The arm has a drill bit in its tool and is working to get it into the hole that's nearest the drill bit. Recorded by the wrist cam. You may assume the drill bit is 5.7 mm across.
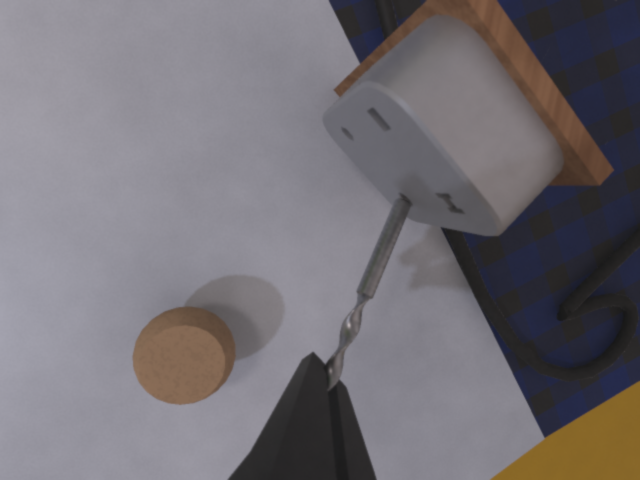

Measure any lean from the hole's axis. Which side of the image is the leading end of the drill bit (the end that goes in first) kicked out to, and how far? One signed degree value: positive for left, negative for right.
20°

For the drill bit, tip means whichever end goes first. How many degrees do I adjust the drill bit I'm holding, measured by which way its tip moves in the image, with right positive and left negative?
20°

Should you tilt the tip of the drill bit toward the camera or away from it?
toward

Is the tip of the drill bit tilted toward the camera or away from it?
away

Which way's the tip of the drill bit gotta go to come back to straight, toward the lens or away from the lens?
Toward
